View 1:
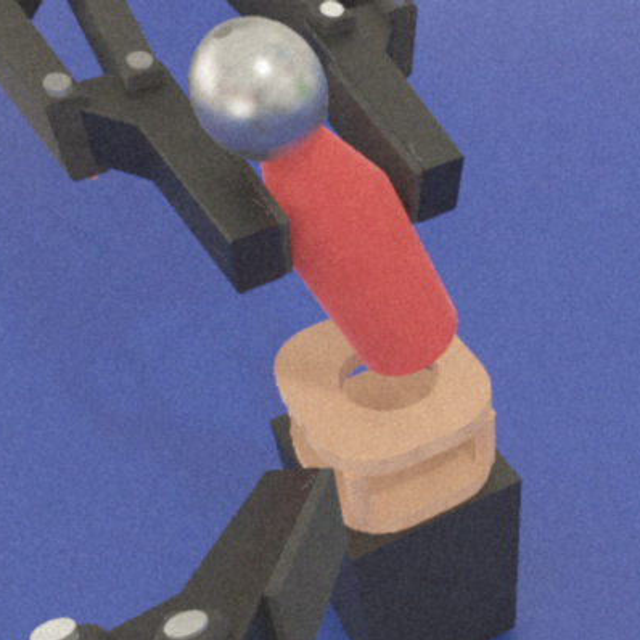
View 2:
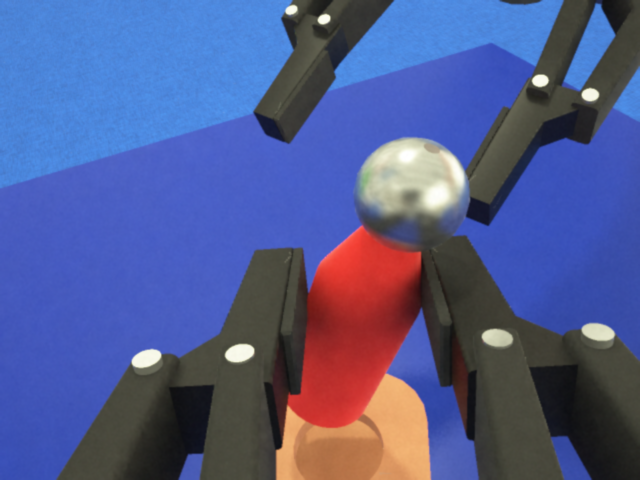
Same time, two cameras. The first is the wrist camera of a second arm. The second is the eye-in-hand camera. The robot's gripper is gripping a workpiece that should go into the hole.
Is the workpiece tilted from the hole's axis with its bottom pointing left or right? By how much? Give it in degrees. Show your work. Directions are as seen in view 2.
Bottom at (324, 386)
50 mm back along its center line: (383, 255)
If it were straight, that would be at (302, 249)
The difference has a component of 79.0 px right
At about 4.74 px/mm, that's 79.0 / 4.74 = 16.7 mm
Its upper end leans asin(16.7 / 50) = 20° that way, so its bottom points left
Answer: left, 20 deg
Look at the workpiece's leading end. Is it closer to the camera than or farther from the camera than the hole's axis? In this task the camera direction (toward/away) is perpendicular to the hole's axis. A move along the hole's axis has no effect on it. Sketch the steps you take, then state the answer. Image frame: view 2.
View 2: bottom at (324, 386), hole at (338, 447)
View 1: bottom at (407, 333), hole at (388, 374)
Let g be the gap along the axis, d the offset away from view 2's camera, and s the offset to the right in view 2
s ≈ -1.1 mm
In view 2 it looks 15.6 mm out along the axis: 0.48 g + 0.88 d + 0.01 s = 15.6
In view 1 it looks 9.0 mm out along the axis: 0.73 g - 0.57 d - 0.38 s = 9.0
Solving: g = 18.0 mm, d = 7.9 mm
Answer: farther
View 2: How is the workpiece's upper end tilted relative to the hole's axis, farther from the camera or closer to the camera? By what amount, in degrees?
closer, 3 deg
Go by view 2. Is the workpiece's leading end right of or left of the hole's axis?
left
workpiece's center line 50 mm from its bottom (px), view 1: (306, 168)
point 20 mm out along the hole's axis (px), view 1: (380, 312)
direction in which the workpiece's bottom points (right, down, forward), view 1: [0.28, 0.49, 0.83]
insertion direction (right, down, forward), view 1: [0.00, 0.67, 0.75]
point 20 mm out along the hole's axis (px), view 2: (332, 407)
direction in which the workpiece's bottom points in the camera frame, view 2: [-0.25, 0.72, 0.65]
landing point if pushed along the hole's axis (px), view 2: (330, 422)
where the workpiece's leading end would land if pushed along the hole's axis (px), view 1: (412, 388)
